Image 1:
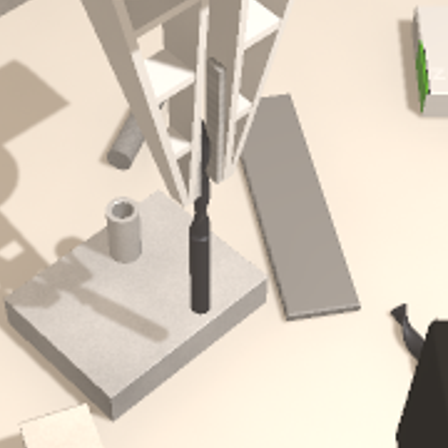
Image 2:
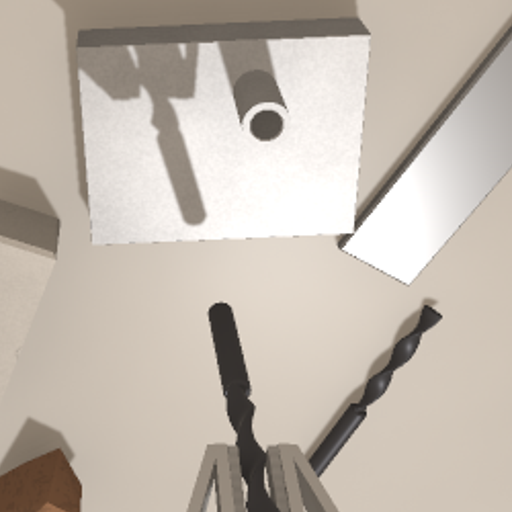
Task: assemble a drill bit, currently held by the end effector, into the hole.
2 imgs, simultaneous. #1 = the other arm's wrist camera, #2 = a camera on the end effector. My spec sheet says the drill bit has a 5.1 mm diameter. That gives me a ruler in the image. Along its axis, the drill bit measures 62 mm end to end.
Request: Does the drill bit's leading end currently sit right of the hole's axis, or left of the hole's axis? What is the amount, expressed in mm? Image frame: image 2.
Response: left, 16.7 mm

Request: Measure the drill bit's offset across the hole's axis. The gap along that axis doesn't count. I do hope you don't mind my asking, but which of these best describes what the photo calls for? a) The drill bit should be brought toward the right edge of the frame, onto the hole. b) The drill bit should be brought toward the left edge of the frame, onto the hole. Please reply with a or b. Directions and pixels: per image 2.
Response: a
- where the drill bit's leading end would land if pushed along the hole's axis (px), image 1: (200, 313)
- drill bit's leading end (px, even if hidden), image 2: (220, 311)
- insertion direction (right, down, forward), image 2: [-0.02, -0.52, 0.85]
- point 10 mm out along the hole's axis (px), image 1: (120, 184)
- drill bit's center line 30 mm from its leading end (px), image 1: (199, 225)
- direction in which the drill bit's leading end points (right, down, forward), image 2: [-0.04, -0.48, 0.87]
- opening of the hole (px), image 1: (122, 209)
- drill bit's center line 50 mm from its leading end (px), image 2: (255, 477)

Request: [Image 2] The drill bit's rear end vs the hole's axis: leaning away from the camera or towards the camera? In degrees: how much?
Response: towards, 2°
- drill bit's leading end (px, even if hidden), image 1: (200, 307)
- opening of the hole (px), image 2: (266, 125)
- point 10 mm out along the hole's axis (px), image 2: (274, 147)
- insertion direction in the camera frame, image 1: [0.03, 0.58, 0.81]
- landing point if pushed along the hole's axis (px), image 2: (219, 305)

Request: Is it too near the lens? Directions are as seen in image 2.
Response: No

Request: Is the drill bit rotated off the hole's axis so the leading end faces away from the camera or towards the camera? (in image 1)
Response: towards
